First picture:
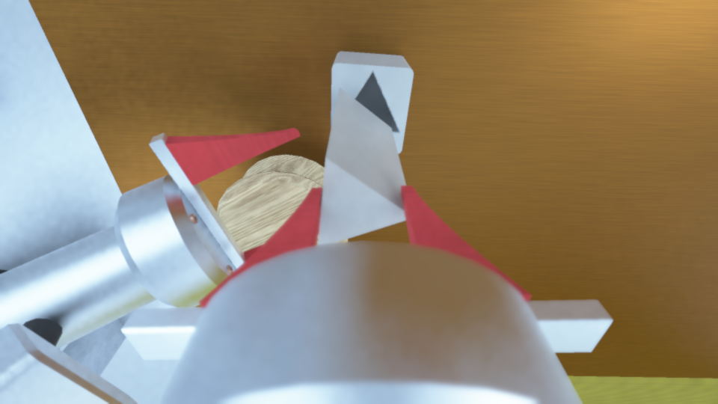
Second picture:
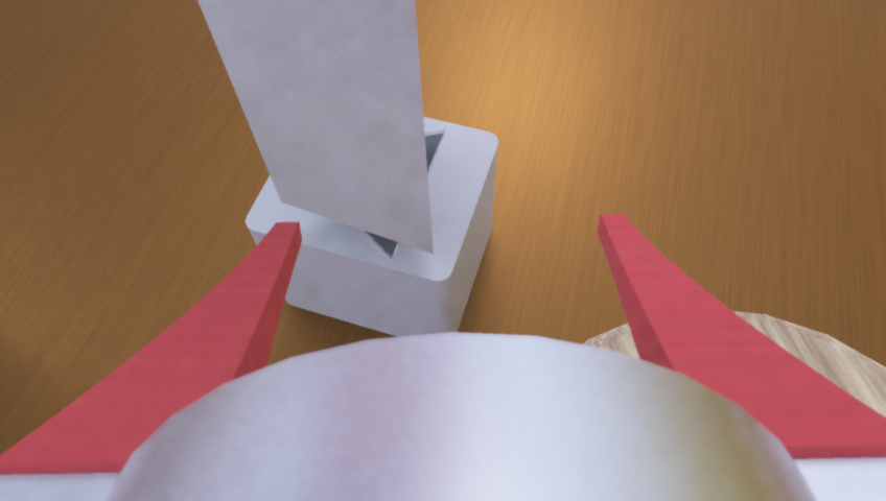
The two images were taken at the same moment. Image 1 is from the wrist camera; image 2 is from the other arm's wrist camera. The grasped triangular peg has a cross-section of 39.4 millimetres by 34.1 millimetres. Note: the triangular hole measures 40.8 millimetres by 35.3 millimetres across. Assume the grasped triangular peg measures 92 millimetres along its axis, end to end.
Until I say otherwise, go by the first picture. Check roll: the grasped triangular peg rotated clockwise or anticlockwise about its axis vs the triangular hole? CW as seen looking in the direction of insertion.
anticlockwise

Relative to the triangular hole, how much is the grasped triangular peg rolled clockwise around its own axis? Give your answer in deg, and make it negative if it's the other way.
-26

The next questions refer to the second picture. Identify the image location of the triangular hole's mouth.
(376, 179)

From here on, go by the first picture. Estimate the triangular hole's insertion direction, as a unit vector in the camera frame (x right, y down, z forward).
[0.00, -0.56, 0.83]

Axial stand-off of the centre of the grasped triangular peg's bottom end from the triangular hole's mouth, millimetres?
8.5 mm

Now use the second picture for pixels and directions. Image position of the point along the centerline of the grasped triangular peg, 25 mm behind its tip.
(362, 119)

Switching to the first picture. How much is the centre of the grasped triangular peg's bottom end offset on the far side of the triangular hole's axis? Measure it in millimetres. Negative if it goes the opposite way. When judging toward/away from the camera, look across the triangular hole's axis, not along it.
3.6

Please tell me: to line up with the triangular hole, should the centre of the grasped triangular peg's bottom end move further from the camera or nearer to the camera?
nearer

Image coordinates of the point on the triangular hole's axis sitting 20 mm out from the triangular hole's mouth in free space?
(370, 123)

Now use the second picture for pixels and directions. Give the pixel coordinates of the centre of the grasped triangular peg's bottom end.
(376, 190)

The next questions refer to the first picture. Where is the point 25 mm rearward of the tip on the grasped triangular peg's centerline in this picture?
(354, 139)

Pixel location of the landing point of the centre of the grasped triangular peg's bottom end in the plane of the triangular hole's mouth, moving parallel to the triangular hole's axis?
(354, 118)

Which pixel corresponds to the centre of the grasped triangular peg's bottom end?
(354, 123)

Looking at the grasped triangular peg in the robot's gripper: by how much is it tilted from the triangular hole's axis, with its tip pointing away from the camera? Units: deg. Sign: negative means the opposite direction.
0

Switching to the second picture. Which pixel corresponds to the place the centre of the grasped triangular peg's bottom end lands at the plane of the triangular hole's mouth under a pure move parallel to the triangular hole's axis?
(379, 210)

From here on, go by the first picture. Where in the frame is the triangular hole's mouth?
(369, 112)

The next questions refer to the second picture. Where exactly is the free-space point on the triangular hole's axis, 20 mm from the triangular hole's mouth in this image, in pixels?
(366, 127)
